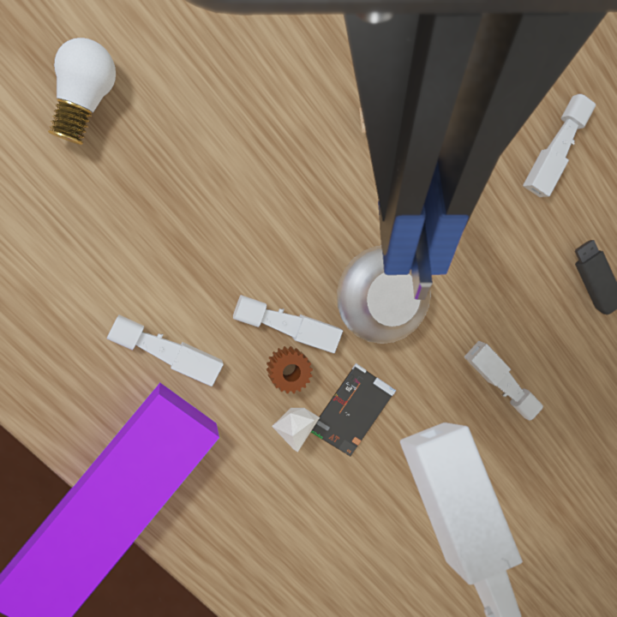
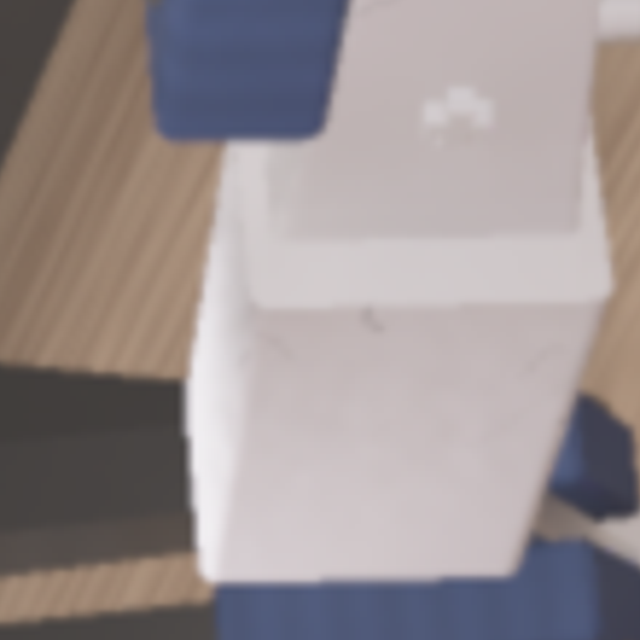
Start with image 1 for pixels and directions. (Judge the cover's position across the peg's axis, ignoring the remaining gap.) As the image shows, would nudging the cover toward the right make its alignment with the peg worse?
No

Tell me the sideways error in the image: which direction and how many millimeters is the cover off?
Left, 2 mm

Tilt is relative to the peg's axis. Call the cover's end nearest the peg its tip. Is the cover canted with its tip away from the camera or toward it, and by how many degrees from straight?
Tip toward the camera, 24°

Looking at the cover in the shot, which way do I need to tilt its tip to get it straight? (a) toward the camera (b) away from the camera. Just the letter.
b

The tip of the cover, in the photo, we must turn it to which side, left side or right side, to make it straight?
right
